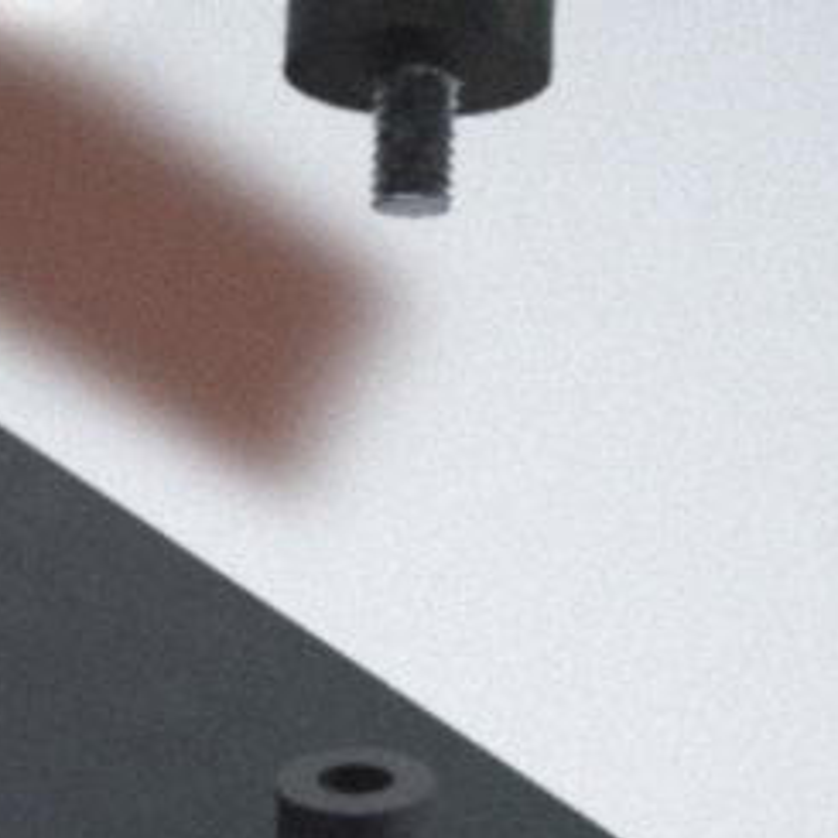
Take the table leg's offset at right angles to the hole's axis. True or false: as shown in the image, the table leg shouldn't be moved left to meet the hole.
False
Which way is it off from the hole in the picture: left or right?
Right
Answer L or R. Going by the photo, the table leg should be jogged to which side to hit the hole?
L
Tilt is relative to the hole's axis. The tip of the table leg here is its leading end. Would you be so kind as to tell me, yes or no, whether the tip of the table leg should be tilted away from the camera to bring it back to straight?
Yes
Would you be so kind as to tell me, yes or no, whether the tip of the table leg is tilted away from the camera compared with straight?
No
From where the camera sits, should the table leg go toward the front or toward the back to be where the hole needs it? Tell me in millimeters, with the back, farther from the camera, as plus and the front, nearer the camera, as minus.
-12.7 mm
